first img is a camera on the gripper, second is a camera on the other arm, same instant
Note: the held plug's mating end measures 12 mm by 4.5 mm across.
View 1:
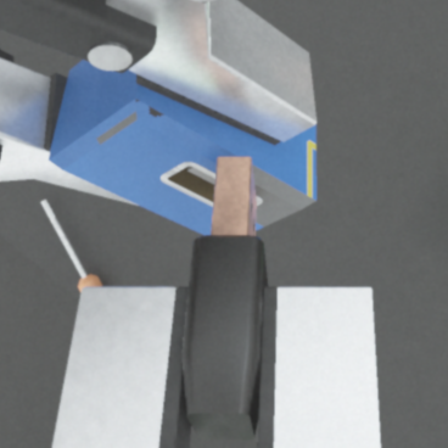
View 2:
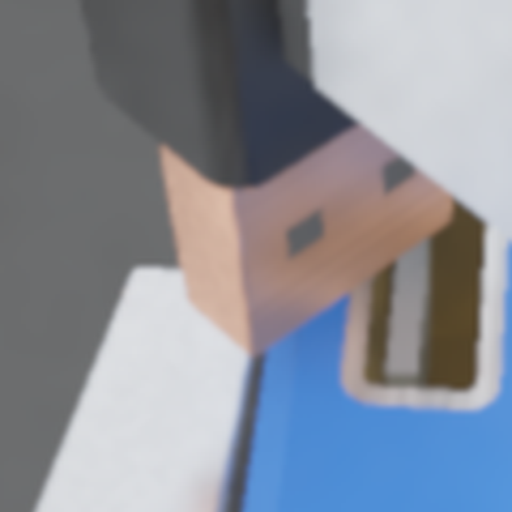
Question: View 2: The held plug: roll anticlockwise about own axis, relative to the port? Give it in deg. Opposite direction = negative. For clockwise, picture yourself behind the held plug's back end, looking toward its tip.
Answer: -43

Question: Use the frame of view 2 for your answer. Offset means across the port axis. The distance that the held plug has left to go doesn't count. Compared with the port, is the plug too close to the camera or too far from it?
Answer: Too far

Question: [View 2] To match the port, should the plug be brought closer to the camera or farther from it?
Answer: Closer

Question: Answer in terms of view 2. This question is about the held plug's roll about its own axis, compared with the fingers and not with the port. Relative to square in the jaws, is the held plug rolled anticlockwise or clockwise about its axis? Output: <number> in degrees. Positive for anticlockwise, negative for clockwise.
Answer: 0

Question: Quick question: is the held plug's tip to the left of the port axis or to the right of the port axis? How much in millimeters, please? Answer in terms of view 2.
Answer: 4.7 mm left
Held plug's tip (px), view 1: (237, 180)
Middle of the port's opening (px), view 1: (212, 189)
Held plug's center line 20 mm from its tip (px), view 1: (229, 321)
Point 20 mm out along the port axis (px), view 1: (200, 328)
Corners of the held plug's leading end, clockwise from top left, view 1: (216, 155), (251, 155), (257, 203), (225, 203)
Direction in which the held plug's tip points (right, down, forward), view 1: [0.00, -0.83, 0.56]
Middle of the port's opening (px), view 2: (428, 279)
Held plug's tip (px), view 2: (322, 261)
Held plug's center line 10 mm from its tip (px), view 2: (311, 96)
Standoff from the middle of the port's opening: 0.3 mm
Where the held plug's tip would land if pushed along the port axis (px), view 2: (323, 266)
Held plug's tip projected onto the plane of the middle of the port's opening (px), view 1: (238, 178)

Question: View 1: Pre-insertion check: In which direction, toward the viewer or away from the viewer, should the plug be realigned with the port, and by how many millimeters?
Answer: Away from the viewer, 3.4 mm

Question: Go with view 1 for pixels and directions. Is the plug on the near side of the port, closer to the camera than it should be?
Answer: Yes
